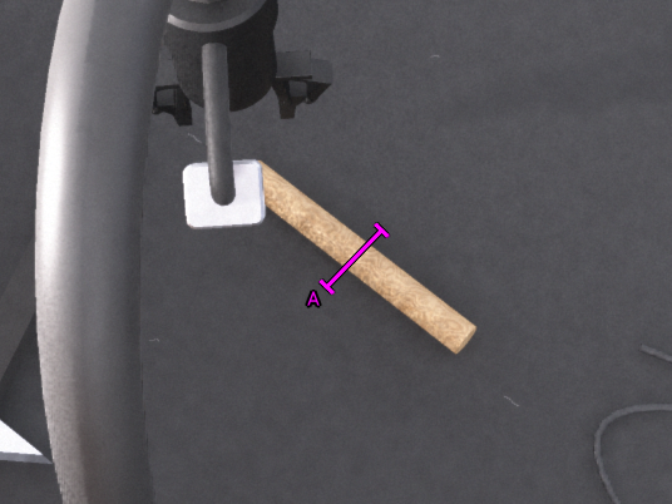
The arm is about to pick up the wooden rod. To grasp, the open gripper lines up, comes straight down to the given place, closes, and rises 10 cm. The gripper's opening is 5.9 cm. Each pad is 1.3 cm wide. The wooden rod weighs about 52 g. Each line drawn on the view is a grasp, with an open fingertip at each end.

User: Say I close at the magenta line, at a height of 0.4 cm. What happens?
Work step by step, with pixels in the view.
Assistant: Open fingertips: (326, 286) and (381, 230)
Way in: clear.
The fingers overlap it by 1.9 cm from their tips.
Width at the pads: 2.3 cm
Once gripped, the pads press on it head-on.
Weight: about 52 g
Center of mass: (355, 254), 0.1 cm horizontally from the middle of where it's gripped
The pads can hold that.
Answer: It's held firmly, and lifts cleanly.
